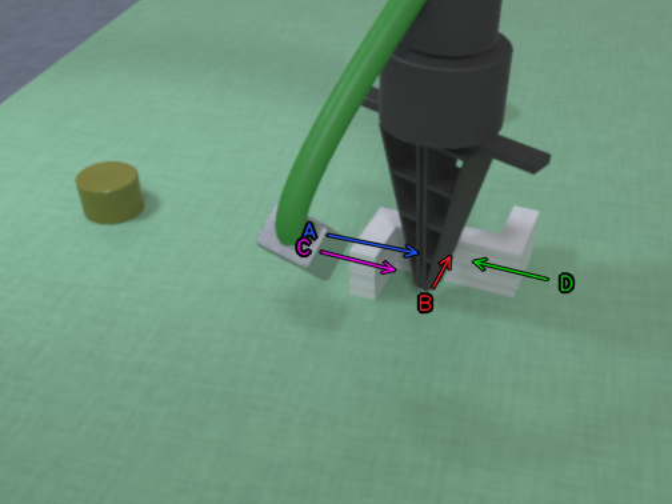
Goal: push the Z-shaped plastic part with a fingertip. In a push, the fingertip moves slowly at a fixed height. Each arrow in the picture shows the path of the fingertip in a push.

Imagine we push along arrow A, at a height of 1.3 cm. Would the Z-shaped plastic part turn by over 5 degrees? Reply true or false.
false

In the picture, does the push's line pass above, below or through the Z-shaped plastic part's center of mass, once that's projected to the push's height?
Through it

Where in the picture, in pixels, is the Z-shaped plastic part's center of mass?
(446, 251)

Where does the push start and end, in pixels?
From (327, 235) to (416, 252)
